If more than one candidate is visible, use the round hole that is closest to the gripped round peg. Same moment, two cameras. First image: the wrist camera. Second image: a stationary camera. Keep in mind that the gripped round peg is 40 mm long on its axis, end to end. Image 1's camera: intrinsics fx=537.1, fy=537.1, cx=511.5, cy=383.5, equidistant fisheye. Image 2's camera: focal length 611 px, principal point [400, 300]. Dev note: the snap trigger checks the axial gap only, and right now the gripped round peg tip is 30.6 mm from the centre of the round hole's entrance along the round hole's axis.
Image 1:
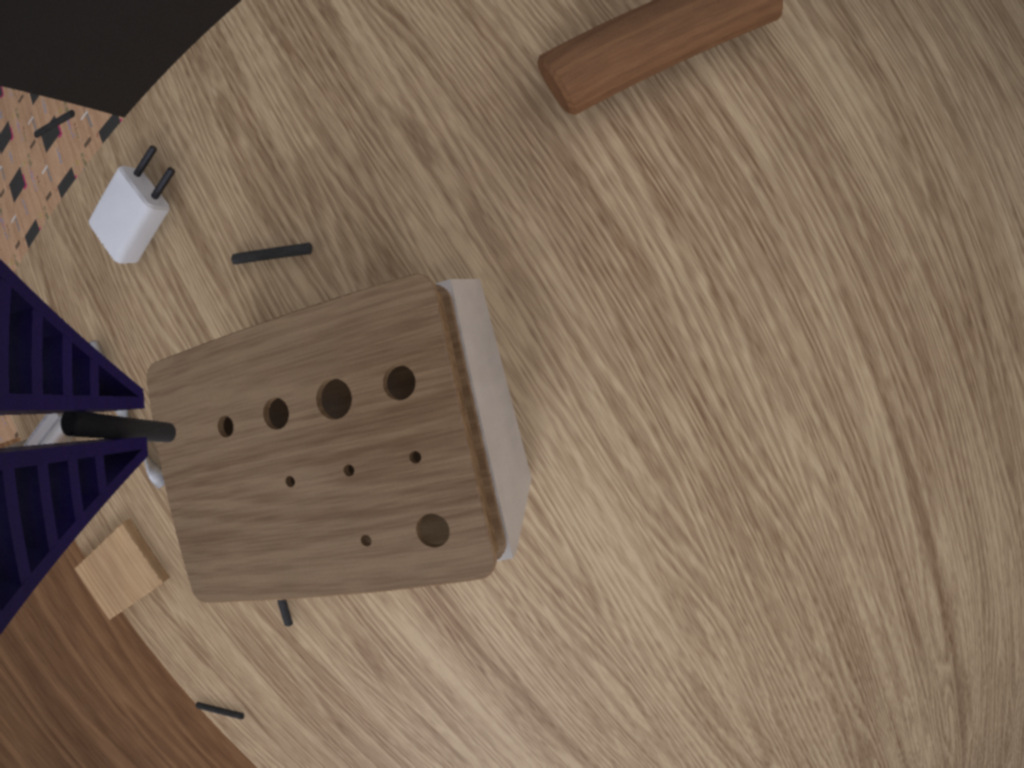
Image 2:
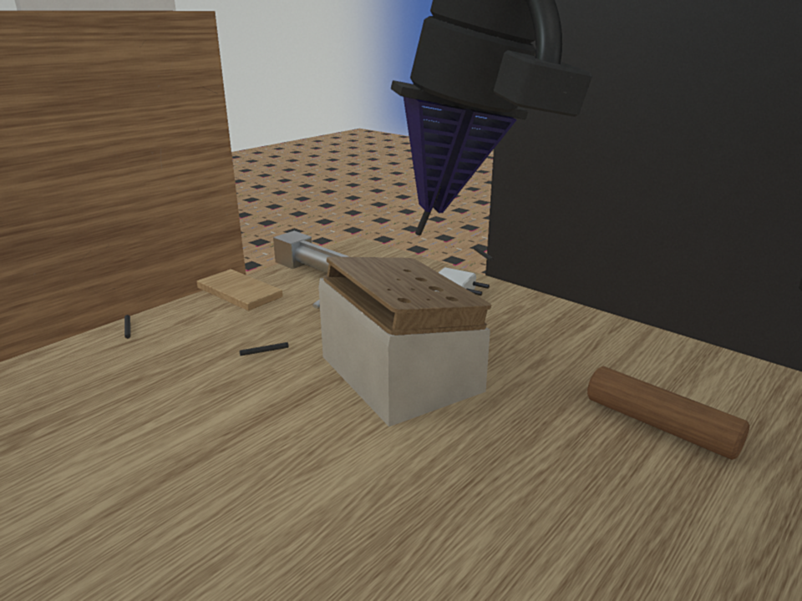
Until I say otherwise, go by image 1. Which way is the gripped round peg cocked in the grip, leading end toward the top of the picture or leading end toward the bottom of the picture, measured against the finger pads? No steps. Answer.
Down

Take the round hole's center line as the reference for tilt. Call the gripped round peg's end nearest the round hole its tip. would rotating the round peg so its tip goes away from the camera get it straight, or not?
no

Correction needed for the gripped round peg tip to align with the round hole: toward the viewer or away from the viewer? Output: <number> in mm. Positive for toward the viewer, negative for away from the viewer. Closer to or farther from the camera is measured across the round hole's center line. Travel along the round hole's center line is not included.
-5.7

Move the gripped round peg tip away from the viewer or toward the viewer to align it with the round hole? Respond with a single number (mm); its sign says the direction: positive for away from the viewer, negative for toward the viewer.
5.7

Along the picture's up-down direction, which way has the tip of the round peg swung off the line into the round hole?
Downward

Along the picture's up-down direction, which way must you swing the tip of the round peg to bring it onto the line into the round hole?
Upward
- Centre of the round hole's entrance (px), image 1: [225, 426]
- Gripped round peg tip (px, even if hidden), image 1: [168, 432]
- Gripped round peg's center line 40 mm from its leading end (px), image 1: [67, 422]
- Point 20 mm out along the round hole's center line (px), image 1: [181, 430]
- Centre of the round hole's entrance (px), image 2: [407, 270]
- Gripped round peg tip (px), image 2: [417, 234]
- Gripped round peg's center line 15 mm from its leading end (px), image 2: [425, 216]
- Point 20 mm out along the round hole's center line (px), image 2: [412, 245]
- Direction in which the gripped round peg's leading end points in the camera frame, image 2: [-0.35, 0.80, 0.48]
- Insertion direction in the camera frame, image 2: [-0.18, 0.93, 0.32]
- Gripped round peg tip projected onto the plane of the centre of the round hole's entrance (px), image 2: [410, 273]
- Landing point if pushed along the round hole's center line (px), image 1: [239, 426]
